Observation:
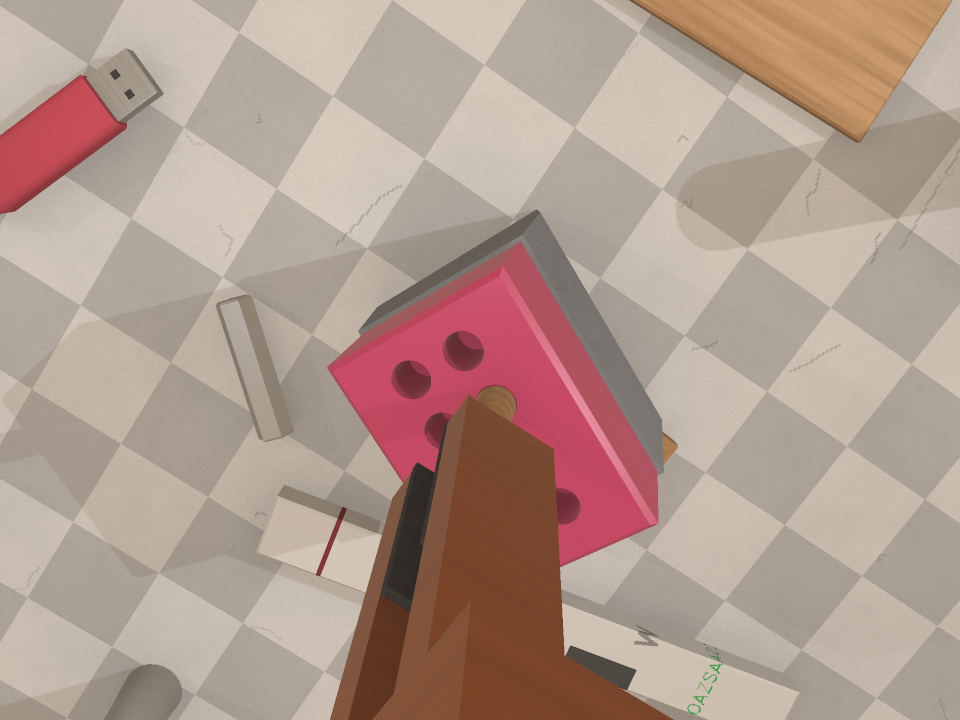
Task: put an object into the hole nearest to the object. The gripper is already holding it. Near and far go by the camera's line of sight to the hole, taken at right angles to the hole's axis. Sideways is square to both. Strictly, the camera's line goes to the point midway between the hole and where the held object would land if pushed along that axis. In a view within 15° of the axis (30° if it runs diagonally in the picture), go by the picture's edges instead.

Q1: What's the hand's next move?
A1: It's lined up and straight, so slide it straight in.
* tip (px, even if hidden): (496, 404)
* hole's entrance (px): (496, 404)
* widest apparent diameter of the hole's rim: 42 px
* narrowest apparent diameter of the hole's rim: 38 px
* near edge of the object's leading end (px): (503, 389)
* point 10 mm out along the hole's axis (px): (486, 424)
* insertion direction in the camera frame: [0.18, -0.31, 0.93]

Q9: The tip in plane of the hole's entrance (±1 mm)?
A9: yes
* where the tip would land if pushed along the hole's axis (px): (496, 403)
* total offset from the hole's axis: 0.1 mm
